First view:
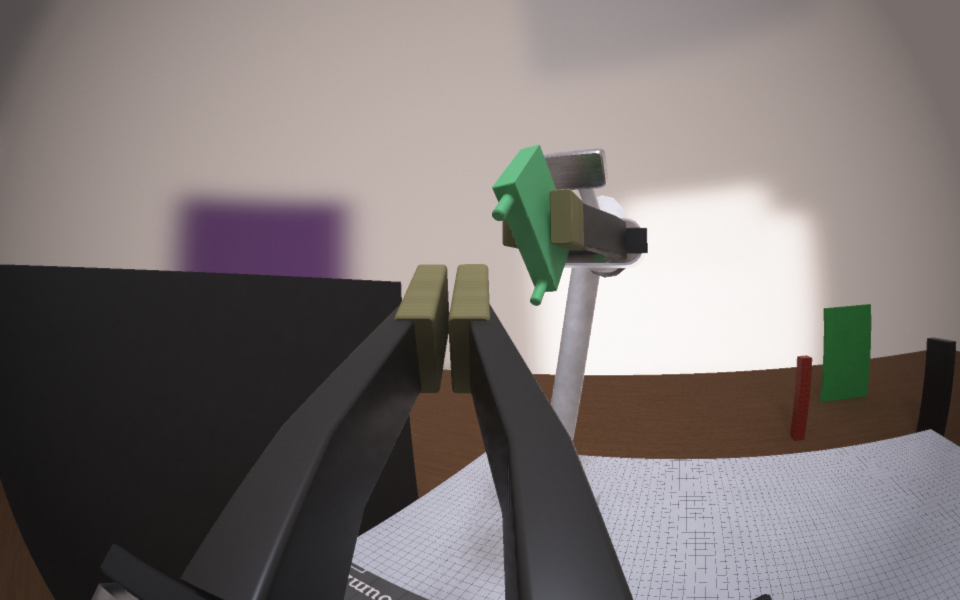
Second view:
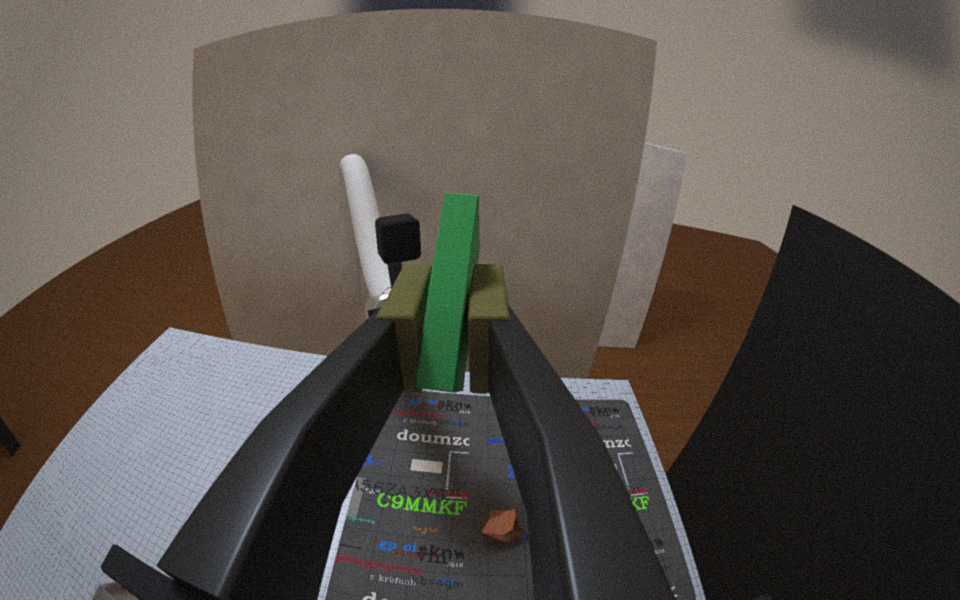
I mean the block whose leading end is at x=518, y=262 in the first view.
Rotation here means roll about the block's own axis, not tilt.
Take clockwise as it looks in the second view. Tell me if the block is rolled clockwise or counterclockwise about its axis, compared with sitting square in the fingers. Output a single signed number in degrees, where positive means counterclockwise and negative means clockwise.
-6.2
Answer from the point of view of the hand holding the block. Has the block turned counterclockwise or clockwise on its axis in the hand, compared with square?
Clockwise
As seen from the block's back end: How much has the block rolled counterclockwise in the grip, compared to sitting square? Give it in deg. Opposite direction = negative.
-6.2
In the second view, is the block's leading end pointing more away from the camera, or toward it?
Away
